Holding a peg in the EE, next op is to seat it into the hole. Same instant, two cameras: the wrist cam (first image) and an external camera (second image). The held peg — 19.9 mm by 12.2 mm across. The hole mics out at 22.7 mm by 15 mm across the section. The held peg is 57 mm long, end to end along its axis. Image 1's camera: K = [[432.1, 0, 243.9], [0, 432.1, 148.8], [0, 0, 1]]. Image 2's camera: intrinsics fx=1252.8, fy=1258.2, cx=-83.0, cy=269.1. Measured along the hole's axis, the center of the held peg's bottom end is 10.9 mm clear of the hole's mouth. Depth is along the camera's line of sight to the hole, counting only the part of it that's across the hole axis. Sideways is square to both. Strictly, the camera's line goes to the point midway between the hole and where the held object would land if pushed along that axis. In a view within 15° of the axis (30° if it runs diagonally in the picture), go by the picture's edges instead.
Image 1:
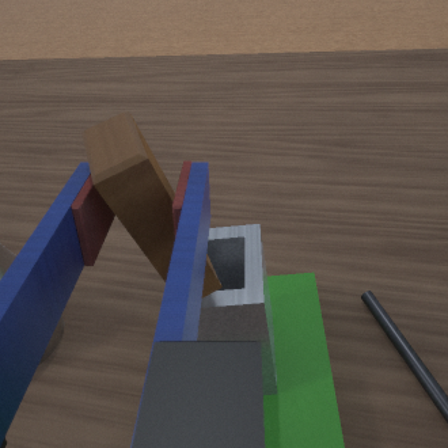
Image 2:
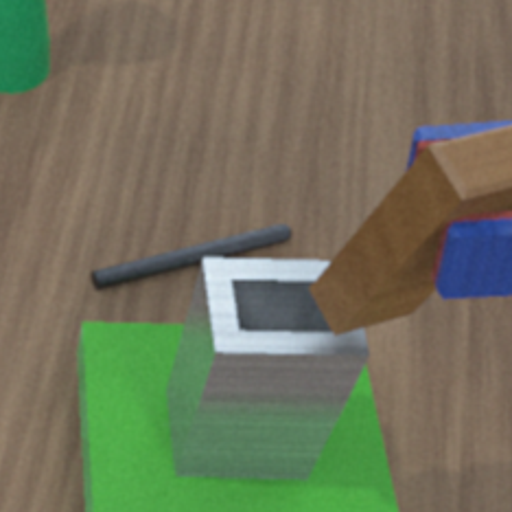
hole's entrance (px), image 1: (223, 262)
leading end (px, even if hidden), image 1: (194, 273)
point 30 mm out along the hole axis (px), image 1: (209, 197)
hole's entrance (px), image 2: (284, 305)
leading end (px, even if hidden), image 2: (357, 303)
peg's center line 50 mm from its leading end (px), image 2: (473, 178)
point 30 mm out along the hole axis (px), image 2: (316, 222)
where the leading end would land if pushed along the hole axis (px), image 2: (344, 332)
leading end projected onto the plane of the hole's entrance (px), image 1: (200, 295)

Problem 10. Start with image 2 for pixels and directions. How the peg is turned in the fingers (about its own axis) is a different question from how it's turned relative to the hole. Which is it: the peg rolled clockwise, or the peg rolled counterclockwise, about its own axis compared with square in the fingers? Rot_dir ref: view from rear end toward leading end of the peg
counterclockwise

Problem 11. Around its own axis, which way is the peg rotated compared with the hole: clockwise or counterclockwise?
counterclockwise

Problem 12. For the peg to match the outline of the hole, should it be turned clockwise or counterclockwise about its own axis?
clockwise

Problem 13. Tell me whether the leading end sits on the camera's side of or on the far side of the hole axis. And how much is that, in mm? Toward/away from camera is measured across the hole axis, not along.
camera's side, 0.7 mm

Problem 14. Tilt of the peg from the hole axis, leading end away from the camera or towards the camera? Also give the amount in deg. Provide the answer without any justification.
away, 3 degrees

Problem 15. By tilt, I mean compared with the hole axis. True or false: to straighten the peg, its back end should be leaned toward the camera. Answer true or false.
false

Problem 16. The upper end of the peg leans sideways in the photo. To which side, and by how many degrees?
Right, 11°

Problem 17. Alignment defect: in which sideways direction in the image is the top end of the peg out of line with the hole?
Right

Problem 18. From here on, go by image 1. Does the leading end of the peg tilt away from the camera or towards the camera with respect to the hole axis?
away

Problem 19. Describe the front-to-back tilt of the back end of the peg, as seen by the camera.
Leaning toward the camera

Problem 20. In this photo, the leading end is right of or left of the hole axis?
left

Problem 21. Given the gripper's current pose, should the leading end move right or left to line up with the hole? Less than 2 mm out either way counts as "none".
right
